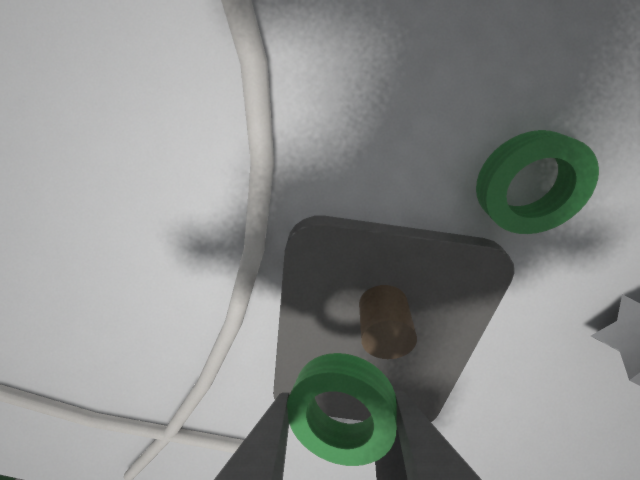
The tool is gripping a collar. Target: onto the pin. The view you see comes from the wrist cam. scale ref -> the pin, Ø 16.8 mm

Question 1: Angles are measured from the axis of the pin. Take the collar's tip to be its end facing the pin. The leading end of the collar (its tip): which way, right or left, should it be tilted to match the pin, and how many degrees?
Left, 8.1°
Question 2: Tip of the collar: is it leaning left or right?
Right.
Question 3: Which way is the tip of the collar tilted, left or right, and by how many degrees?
Right, 8.1 degrees
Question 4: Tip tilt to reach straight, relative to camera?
16.3° toward the camera.
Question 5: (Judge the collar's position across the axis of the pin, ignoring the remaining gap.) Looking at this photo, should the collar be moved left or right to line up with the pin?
It should be moved right.
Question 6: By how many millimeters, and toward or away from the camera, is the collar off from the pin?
3.6 mm away from the camera.
